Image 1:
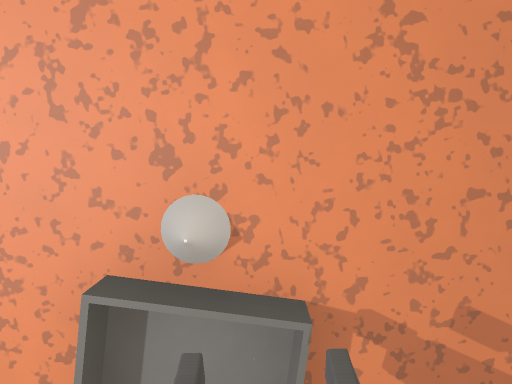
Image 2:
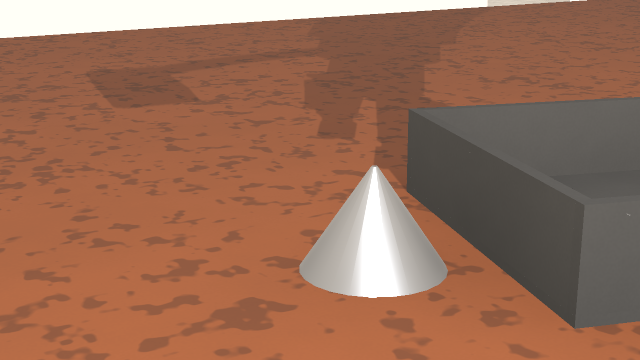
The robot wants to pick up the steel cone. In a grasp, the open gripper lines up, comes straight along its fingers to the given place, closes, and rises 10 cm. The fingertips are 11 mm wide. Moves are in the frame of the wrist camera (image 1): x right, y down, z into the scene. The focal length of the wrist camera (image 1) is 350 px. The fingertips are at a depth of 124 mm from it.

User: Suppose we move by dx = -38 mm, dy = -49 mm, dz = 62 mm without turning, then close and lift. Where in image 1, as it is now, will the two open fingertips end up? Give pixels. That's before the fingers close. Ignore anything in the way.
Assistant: (149, 216) and (230, 213)

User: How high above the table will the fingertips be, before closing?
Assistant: 17 mm

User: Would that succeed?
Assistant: No

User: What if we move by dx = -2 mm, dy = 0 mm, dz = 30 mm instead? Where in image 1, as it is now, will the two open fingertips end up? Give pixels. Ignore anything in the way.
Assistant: (208, 333) and (306, 330)

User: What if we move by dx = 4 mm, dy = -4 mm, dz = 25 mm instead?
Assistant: (222, 327) and (323, 324)

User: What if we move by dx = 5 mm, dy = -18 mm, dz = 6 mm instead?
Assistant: (218, 311) and (334, 307)

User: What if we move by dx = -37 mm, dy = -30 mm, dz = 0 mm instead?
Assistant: (99, 281) and (220, 277)

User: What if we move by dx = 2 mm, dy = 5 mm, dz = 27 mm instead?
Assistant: (218, 347) and (318, 344)

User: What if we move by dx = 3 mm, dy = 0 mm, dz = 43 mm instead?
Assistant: (224, 322) and (314, 319)
